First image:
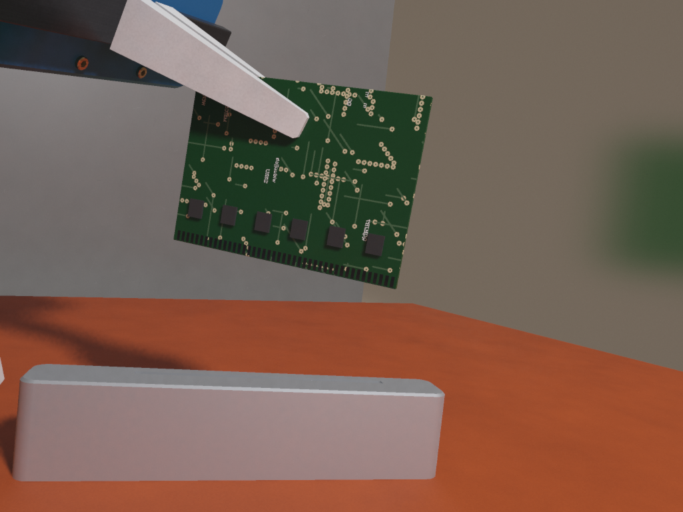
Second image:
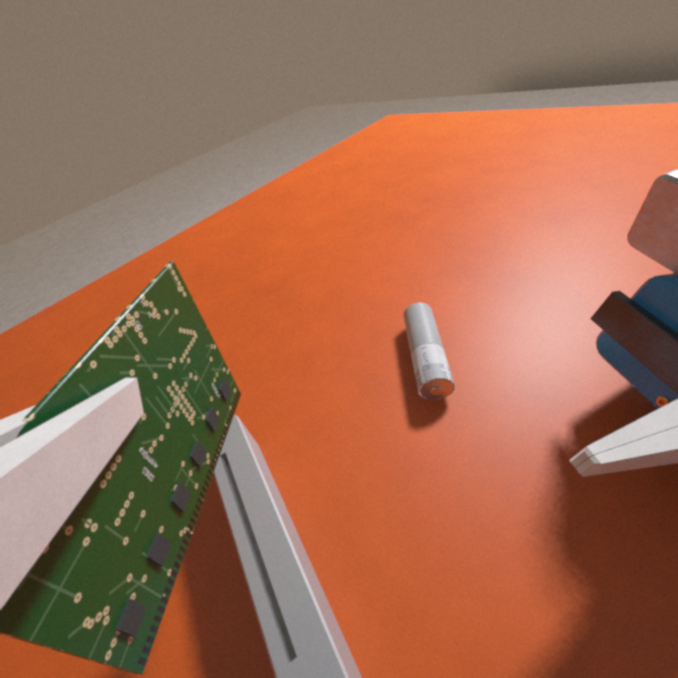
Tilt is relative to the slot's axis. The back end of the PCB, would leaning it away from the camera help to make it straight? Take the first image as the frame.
Yes
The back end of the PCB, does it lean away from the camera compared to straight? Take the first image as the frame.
No
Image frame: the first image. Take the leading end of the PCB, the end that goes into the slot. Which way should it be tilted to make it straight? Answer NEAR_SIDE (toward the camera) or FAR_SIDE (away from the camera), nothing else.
NEAR_SIDE
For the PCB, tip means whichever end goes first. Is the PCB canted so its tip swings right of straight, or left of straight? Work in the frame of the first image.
Left
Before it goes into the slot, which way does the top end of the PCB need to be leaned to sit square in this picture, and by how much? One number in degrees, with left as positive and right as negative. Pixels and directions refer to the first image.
4°
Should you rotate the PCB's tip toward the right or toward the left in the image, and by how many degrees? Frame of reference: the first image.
Toward the right, 4°
